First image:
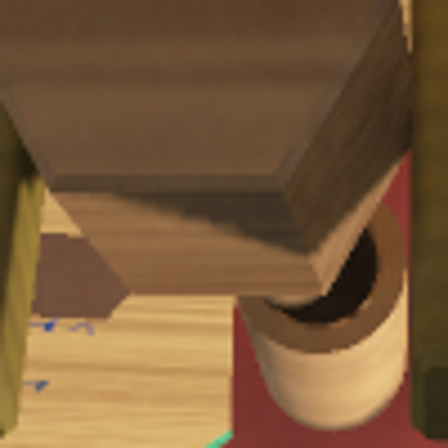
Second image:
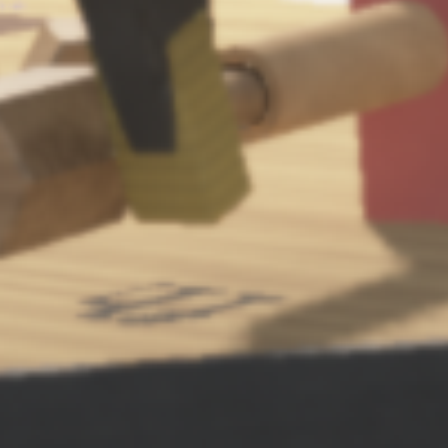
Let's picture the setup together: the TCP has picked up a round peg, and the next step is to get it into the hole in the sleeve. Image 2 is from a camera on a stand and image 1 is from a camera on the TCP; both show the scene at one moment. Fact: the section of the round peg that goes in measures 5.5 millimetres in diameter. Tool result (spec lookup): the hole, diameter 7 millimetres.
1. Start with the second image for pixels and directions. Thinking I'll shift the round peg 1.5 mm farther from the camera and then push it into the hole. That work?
No. Swing the round peg's tail end 3 deg farther from the camera, pivoting on its tip. Then make that move, and guide it straight in.
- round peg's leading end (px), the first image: (292, 258)
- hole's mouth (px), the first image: (318, 262)
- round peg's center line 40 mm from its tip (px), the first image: (210, 75)
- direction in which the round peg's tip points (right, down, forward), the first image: [0.04, 0.44, 0.90]
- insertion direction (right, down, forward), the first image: [0.00, 0.44, 0.90]
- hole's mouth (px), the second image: (238, 95)
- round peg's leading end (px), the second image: (242, 97)
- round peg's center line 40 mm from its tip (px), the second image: (24, 160)
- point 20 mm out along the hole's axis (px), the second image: (125, 127)
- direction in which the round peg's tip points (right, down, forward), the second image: [0.43, -0.11, 0.90]
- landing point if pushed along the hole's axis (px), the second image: (250, 95)
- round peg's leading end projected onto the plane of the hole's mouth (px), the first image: (293, 264)
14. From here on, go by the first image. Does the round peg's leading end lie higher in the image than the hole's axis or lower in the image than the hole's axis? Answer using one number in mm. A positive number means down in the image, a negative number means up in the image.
0.1
